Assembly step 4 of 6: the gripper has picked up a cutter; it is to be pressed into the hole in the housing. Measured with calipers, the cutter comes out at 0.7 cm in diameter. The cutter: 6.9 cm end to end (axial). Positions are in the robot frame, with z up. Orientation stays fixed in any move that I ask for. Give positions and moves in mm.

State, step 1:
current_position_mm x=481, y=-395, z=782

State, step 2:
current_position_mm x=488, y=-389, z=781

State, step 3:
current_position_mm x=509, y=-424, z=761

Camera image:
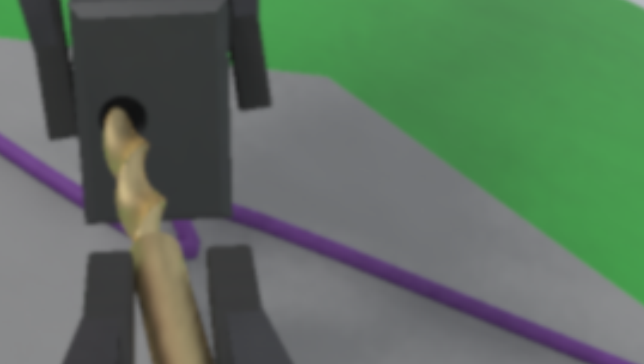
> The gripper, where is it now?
x=509, y=-424, z=761

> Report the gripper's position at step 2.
x=488, y=-389, z=781
